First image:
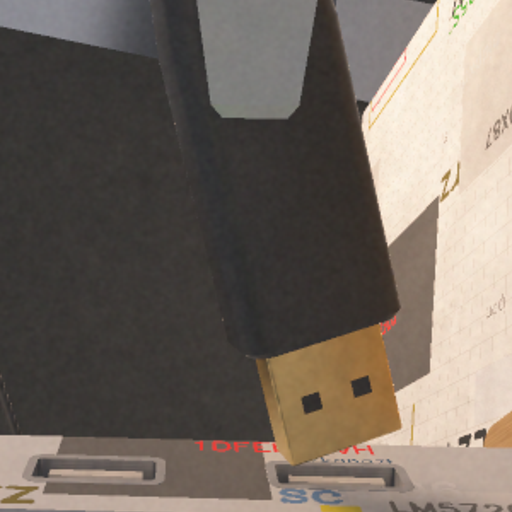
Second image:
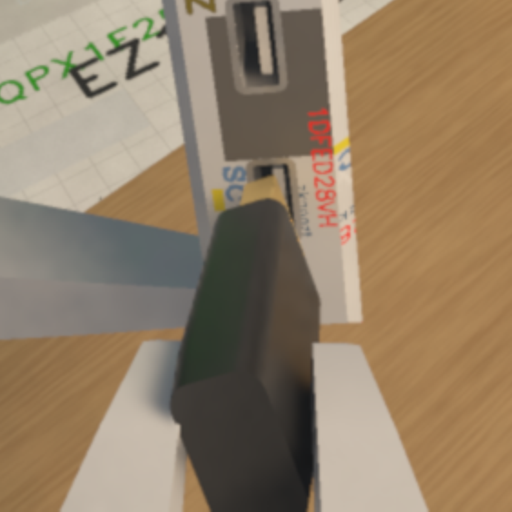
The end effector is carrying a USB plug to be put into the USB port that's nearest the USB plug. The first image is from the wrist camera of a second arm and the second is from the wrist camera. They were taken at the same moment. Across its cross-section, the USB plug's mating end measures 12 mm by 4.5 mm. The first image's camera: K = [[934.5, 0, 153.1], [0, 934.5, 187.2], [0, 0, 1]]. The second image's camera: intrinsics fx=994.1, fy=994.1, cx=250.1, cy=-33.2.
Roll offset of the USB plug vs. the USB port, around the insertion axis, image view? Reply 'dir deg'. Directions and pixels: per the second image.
ccw 15

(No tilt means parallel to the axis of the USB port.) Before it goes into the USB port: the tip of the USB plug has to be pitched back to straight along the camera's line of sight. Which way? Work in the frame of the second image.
Toward the lens

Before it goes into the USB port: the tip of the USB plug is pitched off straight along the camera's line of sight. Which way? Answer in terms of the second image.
Away from the lens

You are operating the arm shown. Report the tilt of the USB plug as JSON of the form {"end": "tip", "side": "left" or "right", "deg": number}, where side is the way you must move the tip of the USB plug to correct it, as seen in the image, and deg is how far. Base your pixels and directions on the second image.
{"end": "tip", "side": "left", "deg": 4}

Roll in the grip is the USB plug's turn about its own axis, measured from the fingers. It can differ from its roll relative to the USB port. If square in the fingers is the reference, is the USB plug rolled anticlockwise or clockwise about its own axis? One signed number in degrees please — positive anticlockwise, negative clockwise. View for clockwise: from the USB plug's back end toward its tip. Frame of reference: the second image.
20
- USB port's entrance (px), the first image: (337, 475)
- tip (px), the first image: (339, 440)
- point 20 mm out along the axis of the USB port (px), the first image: (344, 281)
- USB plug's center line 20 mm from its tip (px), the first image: (296, 251)
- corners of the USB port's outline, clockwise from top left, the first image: (274, 464), (394, 467), (405, 487), (278, 484)
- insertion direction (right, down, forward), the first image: [-0.01, 0.99, 0.11]
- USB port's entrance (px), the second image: (274, 201)
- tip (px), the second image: (274, 219)
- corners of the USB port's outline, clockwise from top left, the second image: (252, 165), (288, 163), (296, 236), (261, 238)
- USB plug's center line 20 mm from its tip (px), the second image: (263, 296)
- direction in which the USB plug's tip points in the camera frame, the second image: [0.09, -0.19, 0.98]
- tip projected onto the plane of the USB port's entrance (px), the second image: (274, 201)
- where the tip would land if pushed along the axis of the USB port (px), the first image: (338, 475)
